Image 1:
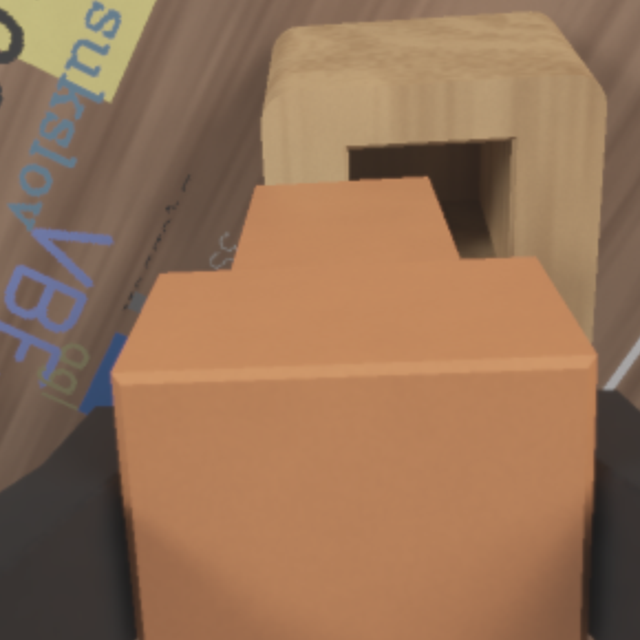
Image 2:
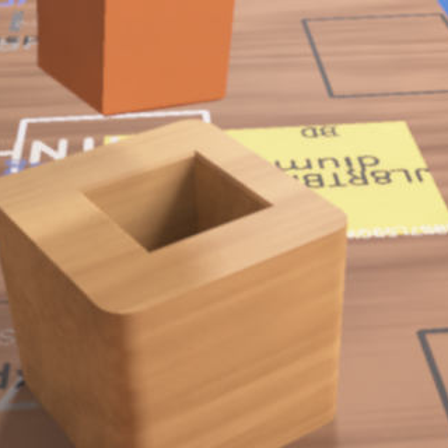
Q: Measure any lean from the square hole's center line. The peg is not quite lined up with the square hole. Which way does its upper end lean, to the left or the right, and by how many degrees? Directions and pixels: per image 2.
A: To the right, 7°

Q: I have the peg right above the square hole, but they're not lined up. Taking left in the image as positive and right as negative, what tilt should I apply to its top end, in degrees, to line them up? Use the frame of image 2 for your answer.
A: 7°

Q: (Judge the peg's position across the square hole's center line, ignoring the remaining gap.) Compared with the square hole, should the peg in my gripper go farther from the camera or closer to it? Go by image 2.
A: It should go closer to the camera.

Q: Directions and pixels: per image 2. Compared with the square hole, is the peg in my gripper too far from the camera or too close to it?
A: It's too far from the camera.

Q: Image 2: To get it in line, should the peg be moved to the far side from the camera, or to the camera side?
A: To the camera side, 17.1 mm.

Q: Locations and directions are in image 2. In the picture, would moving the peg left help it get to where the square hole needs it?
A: No

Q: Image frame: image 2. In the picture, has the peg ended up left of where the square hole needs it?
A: Yes

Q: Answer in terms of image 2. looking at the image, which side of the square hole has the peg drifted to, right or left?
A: left

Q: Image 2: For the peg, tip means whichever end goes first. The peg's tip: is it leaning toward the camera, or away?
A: toward

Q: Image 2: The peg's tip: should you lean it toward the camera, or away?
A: away
